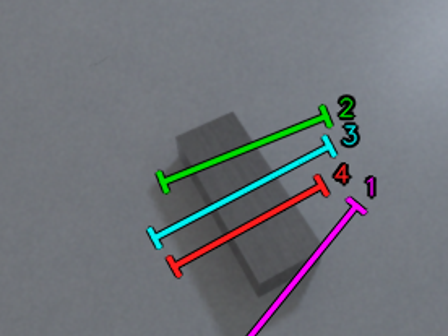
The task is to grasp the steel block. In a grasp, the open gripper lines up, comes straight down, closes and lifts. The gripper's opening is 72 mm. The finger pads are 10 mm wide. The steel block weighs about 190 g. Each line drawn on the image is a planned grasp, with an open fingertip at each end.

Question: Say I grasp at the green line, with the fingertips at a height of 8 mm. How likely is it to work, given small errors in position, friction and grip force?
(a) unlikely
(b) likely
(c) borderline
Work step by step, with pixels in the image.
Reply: Open fingertips: [162, 182] and [325, 116]
Way in: clear.
The fingers overlap it by 7 mm from their tips.
Width at the pads: 26 mm
Once gripped, the pads press on it about 5° from head-on.
Weight: about 190 g
Center of mass: [244, 198], 19 mm horizontally from the middle of where it's gripped
The pads can hold that.
Answer: b
